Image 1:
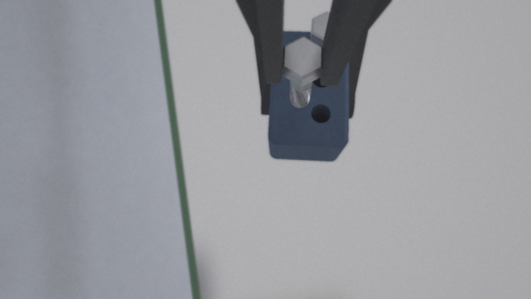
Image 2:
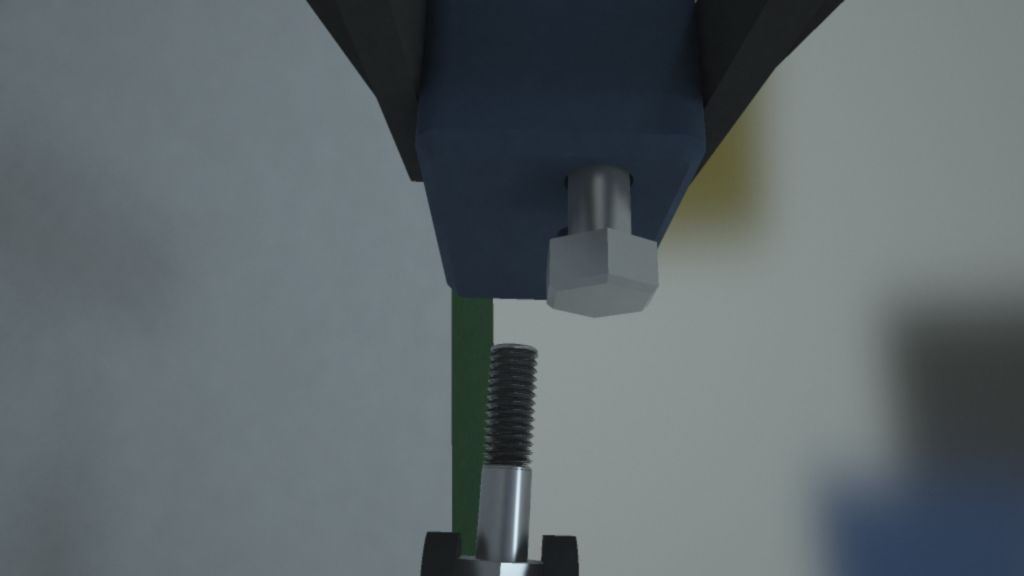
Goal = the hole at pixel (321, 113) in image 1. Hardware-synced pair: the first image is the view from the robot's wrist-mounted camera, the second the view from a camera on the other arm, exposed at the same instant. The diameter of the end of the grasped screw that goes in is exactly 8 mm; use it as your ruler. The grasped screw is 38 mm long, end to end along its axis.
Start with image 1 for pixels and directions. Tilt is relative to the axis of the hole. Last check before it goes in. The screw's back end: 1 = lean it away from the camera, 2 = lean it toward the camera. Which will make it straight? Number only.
1
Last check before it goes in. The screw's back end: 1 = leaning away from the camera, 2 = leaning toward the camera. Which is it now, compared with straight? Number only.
2
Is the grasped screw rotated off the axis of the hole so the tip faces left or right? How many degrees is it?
Right, 1°
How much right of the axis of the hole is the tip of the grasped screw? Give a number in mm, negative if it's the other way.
-10.0
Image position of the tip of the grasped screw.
(300, 98)
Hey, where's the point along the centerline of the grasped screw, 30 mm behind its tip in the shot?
(302, 68)
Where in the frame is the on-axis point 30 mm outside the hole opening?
(330, 85)
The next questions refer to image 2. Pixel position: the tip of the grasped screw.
(514, 348)
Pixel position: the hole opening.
(575, 276)
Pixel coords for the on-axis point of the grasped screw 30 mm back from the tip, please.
(502, 544)
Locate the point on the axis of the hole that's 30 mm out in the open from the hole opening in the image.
(575, 456)
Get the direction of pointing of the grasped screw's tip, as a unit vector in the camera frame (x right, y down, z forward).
[0.06, -0.95, 0.30]
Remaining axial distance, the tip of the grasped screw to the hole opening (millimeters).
13.3 mm
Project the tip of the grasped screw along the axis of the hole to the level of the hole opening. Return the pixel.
(516, 272)
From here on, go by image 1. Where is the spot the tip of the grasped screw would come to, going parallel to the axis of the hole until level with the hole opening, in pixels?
(298, 110)
